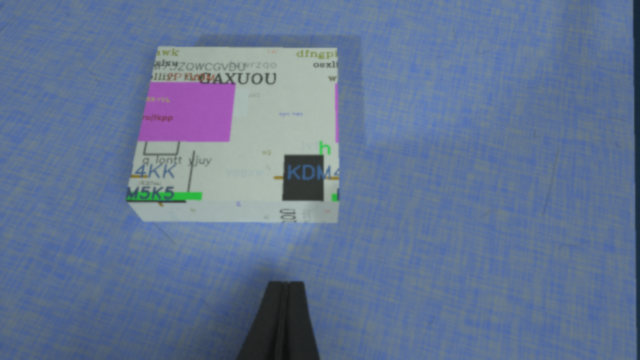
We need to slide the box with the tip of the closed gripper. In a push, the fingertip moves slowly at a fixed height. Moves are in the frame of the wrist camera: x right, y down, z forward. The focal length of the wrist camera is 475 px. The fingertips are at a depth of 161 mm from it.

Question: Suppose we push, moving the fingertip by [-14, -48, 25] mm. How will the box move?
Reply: It slides along with almost no turn.
